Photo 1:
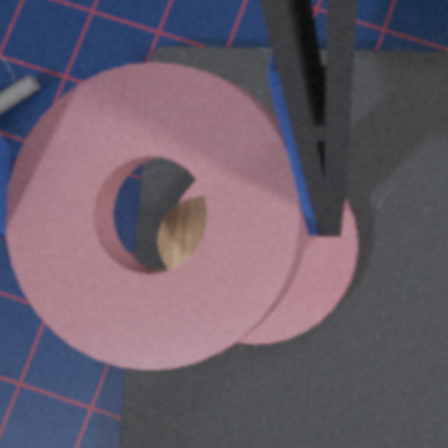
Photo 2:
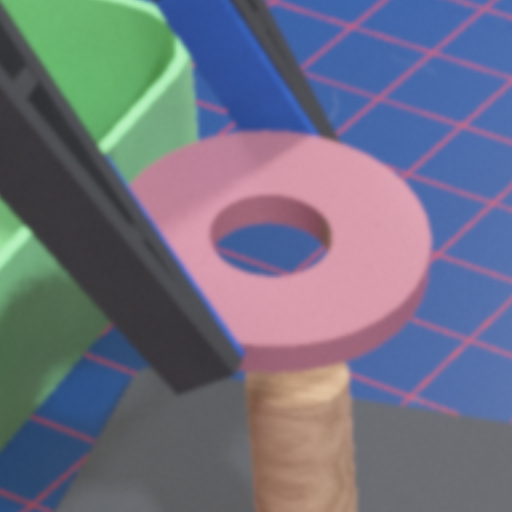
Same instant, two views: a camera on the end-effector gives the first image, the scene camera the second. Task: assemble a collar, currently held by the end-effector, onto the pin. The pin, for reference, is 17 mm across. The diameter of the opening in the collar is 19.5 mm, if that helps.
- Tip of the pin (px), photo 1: [200, 238]
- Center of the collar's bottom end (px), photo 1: [166, 213]
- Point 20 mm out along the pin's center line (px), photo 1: [163, 233]
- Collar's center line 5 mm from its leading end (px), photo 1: [153, 214]
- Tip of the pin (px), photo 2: [296, 376]
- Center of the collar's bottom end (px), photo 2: [270, 263]
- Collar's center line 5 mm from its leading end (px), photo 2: [270, 240]
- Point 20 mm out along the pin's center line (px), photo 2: [289, 275]
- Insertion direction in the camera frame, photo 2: [0.02, 0.75, 0.66]
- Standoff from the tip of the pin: 21 mm
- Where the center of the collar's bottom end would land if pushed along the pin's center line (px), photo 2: [278, 370]
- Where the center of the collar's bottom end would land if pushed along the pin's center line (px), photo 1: [205, 221]
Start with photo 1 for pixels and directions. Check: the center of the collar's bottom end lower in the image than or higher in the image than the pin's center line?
Higher
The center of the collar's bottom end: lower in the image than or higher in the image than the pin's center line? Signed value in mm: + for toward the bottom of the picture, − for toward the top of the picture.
-4
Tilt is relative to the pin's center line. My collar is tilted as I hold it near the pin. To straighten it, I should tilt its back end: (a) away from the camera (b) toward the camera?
b
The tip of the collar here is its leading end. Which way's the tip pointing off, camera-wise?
Toward the camera.
